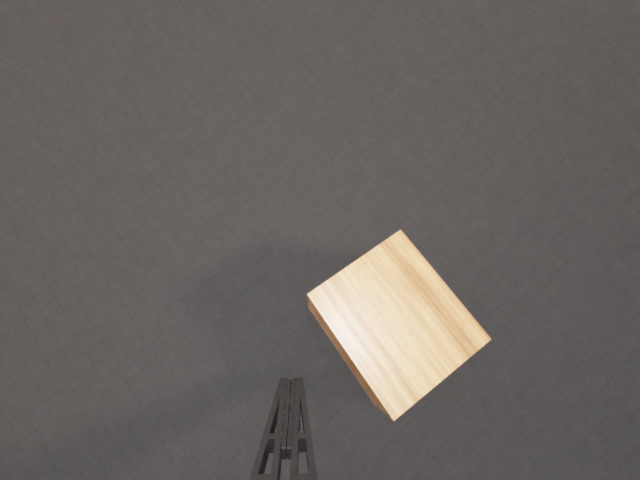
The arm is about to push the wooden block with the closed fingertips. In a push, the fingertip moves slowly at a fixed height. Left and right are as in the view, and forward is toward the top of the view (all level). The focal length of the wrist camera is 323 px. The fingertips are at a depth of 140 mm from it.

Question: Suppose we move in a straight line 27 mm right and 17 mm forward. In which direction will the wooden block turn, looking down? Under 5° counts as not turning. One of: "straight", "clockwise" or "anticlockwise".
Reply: straight

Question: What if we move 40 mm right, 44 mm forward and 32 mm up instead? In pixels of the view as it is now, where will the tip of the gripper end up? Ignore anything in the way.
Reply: (391, 265)

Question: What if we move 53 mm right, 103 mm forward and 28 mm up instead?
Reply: (409, 145)

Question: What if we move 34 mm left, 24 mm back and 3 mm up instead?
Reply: (204, 448)

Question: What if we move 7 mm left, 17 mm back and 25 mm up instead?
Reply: (264, 442)
